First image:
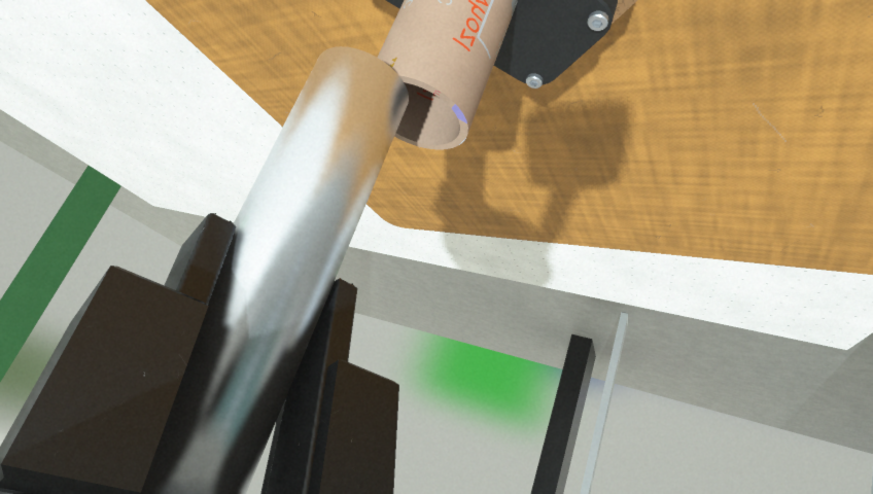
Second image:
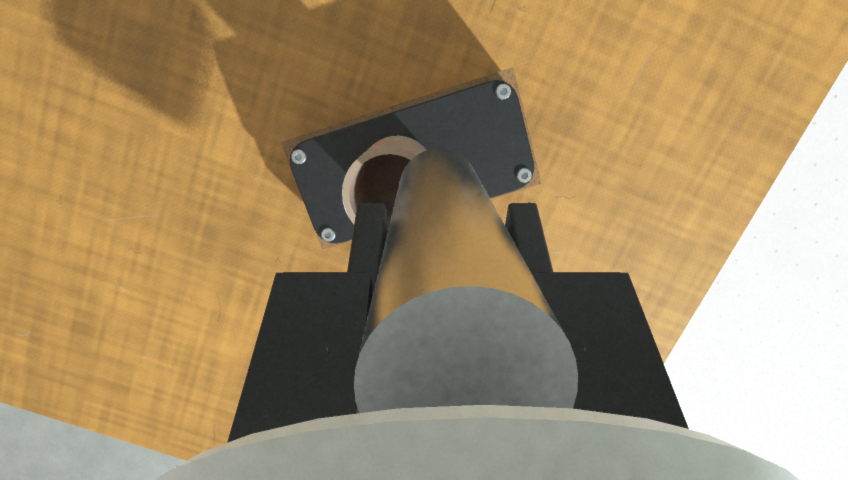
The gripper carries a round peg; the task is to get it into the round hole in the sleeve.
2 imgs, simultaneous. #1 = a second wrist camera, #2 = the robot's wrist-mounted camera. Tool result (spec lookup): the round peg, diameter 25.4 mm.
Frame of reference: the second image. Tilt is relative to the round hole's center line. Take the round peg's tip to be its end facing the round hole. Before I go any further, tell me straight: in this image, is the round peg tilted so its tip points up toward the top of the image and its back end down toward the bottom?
Yes

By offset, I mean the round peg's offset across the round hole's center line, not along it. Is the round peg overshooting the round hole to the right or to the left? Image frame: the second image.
right

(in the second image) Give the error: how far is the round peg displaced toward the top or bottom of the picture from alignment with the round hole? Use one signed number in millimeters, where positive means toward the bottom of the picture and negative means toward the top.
-2.5 mm
